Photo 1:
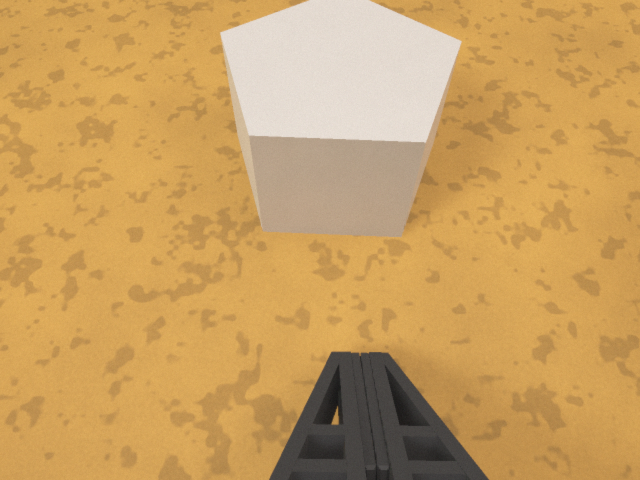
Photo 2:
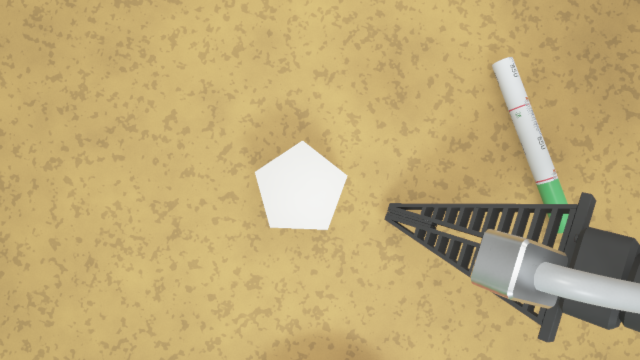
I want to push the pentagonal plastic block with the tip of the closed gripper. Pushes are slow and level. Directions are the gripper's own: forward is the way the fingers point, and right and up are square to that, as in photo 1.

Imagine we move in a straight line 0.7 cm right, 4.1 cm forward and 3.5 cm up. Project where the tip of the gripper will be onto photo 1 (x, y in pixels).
[378, 194]

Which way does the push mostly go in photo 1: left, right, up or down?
up

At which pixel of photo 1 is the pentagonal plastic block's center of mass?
[336, 118]

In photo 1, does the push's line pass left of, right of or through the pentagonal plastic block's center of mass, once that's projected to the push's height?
Right of it

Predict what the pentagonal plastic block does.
It slides, and turns counterclockwise by about 10° (seen from above).
